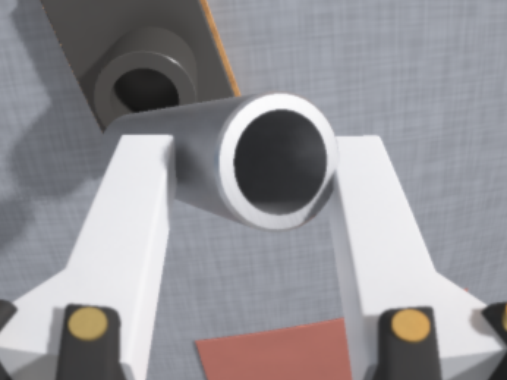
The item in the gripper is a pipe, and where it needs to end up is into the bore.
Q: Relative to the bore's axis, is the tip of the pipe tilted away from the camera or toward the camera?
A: Away
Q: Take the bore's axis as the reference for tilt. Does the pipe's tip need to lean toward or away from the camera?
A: It needs to lean toward the camera.
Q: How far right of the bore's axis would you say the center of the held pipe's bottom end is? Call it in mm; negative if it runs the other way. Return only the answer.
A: -1
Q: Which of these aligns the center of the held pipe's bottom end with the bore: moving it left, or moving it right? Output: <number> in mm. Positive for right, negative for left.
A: 1
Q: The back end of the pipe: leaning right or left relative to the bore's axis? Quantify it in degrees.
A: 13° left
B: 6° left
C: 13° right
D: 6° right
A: C
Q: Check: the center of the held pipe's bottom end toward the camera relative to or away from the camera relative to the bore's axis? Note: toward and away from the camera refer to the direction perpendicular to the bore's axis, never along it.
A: Away
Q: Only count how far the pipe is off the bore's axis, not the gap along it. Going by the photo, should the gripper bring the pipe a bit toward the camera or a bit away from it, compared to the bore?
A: A bit toward the camera, 10 mm.
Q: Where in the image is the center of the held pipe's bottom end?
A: (133, 147)
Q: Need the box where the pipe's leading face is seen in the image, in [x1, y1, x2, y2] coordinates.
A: [101, 113, 165, 179]
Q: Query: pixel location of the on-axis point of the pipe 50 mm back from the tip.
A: (177, 151)
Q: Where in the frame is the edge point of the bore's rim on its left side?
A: (110, 93)
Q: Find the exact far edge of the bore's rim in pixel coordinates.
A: (138, 130)
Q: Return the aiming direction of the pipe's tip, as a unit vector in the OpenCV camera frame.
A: [-0.42, 0.08, 0.90]
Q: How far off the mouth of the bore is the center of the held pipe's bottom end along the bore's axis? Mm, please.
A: 17 mm
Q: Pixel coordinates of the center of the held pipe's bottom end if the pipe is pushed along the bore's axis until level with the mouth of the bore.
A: (138, 124)
